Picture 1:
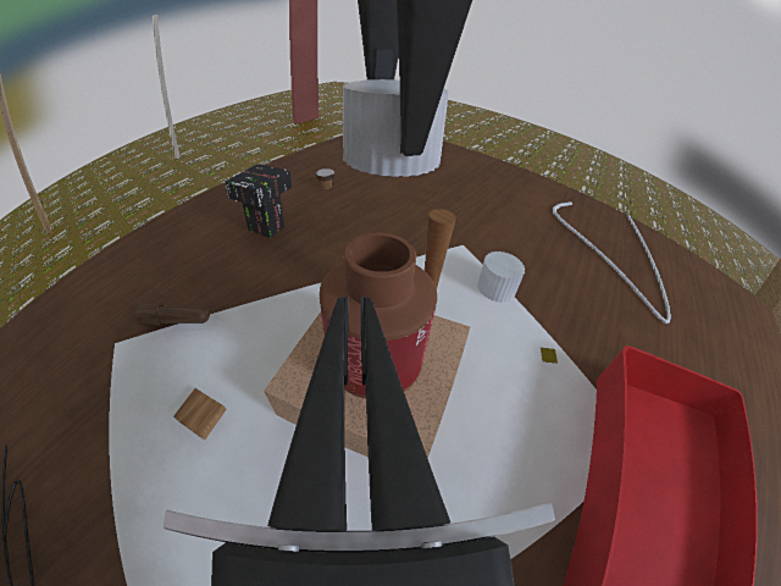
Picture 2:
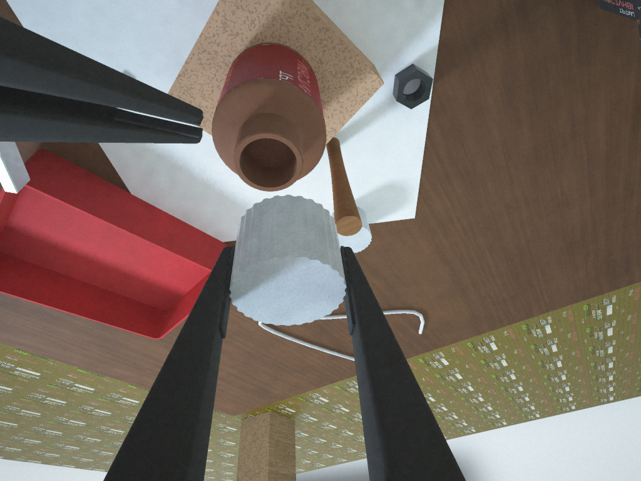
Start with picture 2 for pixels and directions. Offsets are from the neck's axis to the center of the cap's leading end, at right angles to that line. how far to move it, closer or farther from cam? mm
closer, 5 mm
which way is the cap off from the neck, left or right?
right
